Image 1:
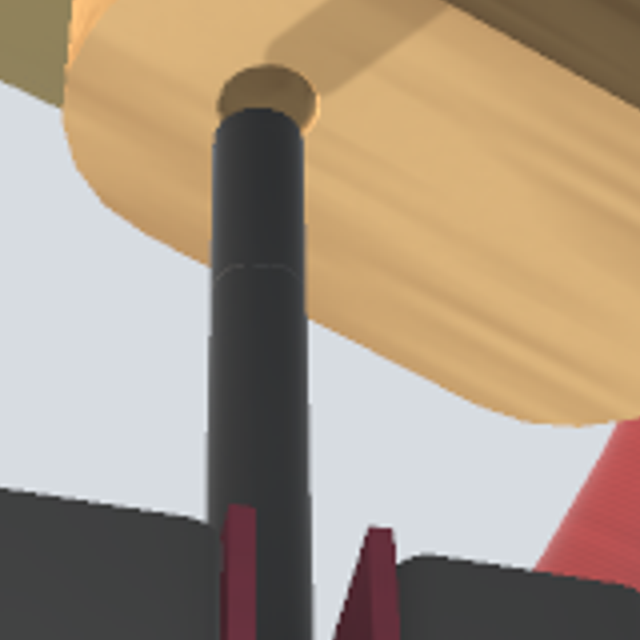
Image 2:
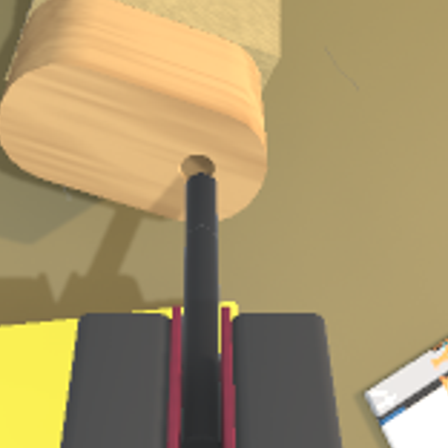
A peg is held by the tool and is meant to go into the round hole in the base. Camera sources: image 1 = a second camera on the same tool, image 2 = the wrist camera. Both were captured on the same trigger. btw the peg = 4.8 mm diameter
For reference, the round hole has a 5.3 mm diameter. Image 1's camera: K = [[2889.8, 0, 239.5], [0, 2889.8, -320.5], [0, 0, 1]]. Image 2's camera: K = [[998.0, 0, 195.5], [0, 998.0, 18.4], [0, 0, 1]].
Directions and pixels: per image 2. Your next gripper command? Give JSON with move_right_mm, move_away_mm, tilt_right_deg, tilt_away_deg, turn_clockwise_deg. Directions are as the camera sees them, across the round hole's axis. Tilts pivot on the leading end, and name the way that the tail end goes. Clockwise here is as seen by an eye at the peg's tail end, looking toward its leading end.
{"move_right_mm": -0.6, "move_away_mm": -0.3, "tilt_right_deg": 0, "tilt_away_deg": 0, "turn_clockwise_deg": 0}
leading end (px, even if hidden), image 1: [258, 138]
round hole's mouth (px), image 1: [268, 106]
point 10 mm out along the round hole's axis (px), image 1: [269, 227]
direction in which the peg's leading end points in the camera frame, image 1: [0.01, -0.49, 0.87]
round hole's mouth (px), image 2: [197, 168]
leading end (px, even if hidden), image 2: [201, 183]
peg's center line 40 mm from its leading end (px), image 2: [201, 395]
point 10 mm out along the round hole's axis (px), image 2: [197, 210]
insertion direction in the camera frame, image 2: [0.01, -0.49, 0.87]
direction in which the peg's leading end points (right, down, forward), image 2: [0.01, -0.49, 0.87]
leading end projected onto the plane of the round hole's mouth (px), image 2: [201, 170]
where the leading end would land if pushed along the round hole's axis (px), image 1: [258, 100]
